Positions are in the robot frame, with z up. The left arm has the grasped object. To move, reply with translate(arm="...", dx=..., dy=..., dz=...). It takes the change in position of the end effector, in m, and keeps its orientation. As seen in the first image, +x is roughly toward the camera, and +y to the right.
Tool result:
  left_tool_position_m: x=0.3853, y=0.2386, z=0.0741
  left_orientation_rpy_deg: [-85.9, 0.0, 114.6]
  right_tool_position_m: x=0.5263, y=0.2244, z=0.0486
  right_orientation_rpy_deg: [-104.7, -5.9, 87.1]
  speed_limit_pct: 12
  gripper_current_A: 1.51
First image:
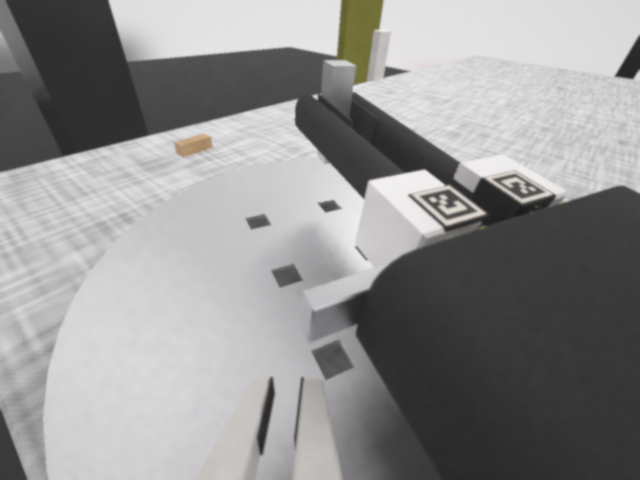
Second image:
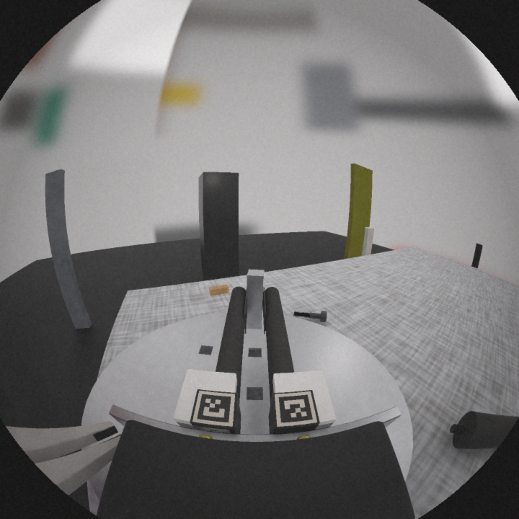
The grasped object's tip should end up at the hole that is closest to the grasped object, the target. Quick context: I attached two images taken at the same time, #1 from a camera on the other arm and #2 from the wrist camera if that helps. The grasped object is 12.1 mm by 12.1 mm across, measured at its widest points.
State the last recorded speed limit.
12%
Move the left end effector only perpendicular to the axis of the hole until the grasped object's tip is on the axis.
translate(arm="left", dx=0.0042, dy=0.0020, dz=0.0000)
